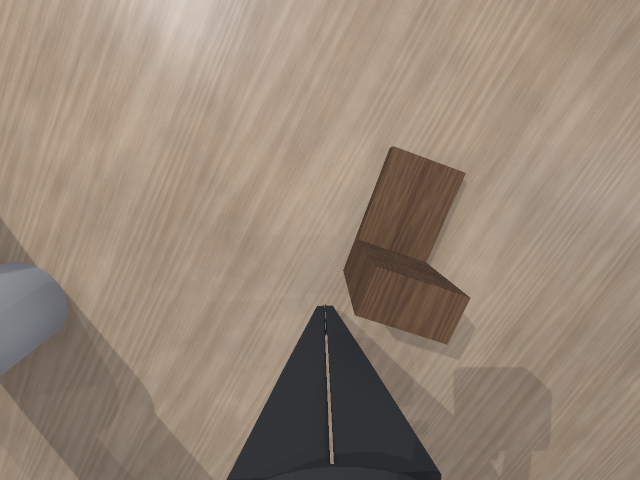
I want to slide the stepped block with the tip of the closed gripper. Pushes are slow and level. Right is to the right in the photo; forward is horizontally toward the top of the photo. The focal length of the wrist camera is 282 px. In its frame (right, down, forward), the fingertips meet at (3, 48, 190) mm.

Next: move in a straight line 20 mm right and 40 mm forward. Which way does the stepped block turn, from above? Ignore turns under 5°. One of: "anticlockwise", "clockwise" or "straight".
clockwise
